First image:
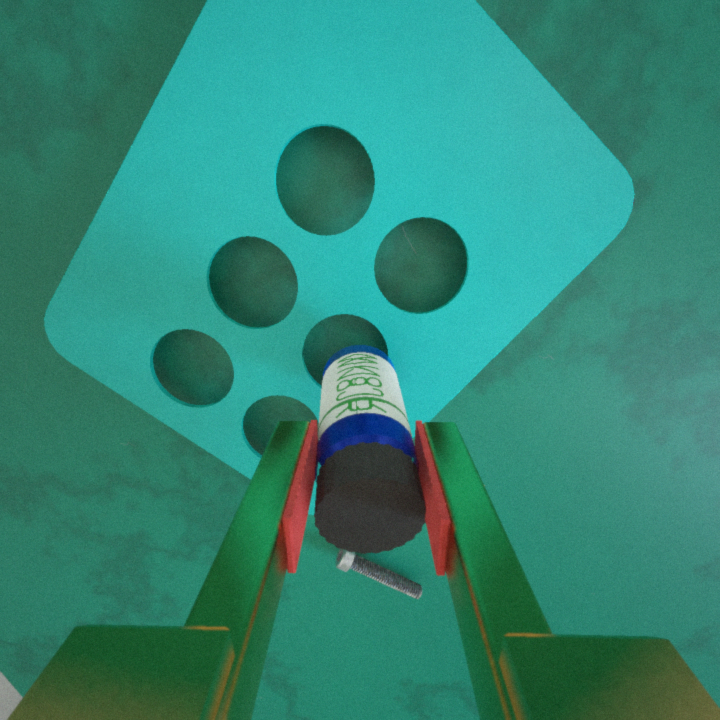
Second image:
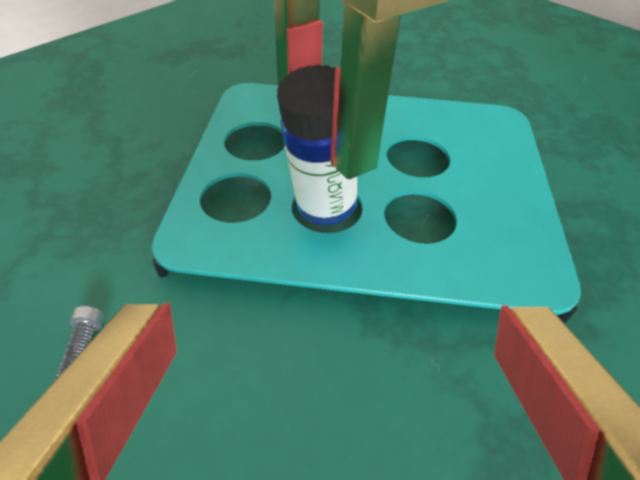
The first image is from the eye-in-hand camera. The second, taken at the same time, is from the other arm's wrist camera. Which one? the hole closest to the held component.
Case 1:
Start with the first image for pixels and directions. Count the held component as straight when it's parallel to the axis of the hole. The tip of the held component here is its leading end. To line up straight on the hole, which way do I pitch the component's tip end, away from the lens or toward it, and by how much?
Away from the lens, 9°
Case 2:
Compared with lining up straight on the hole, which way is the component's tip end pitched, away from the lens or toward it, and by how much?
Toward the lens, 9°
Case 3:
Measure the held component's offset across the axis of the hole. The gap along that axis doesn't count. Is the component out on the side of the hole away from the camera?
Yes
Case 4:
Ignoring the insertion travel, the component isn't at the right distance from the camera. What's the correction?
Bring it closer to the camera.
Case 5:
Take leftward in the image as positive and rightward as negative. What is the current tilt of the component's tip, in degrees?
4°
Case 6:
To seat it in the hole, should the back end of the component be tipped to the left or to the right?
left
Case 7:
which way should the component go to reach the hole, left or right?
left
